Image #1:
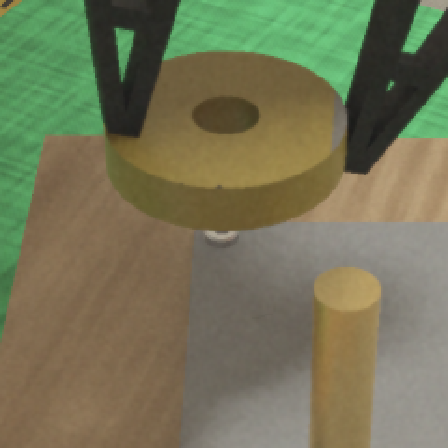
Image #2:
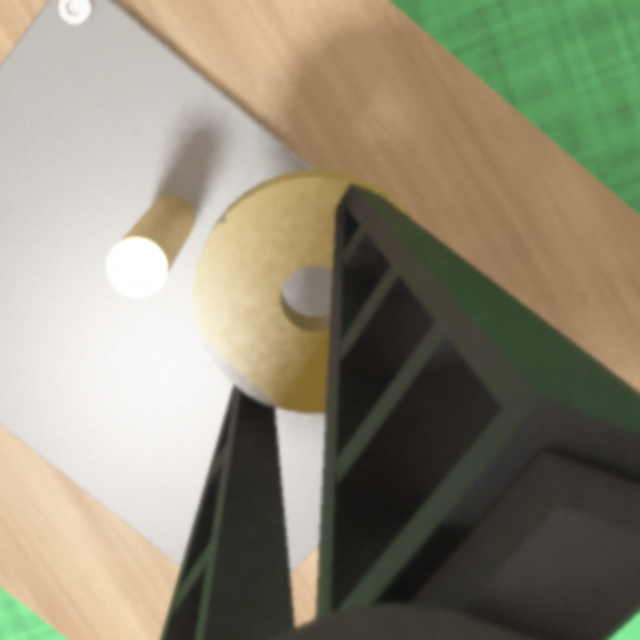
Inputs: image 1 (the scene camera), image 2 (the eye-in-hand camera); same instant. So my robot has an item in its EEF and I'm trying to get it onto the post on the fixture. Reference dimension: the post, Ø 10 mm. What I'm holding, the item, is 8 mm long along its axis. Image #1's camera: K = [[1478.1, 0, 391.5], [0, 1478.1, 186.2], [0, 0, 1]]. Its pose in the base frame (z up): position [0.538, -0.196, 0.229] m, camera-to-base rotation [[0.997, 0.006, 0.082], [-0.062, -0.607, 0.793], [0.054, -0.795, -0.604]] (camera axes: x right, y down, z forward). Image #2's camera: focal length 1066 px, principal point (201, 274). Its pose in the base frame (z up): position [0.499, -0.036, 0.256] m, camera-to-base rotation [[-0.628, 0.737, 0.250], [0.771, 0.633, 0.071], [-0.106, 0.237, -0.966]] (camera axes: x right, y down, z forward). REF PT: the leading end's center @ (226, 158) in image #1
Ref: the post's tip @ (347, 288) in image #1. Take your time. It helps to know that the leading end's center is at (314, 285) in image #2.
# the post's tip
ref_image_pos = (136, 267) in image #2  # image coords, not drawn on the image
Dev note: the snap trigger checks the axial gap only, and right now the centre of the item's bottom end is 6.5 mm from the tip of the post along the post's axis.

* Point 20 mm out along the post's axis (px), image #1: (352, 180)
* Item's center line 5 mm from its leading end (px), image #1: (226, 132)
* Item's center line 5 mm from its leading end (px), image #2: (314, 293)
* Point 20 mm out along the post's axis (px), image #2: (114, 298)
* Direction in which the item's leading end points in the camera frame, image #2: [0.10, -0.24, 0.96]
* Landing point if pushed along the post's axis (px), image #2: (314, 275)
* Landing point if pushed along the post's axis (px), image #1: (227, 191)

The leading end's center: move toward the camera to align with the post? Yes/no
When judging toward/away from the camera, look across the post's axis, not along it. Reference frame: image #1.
Yes
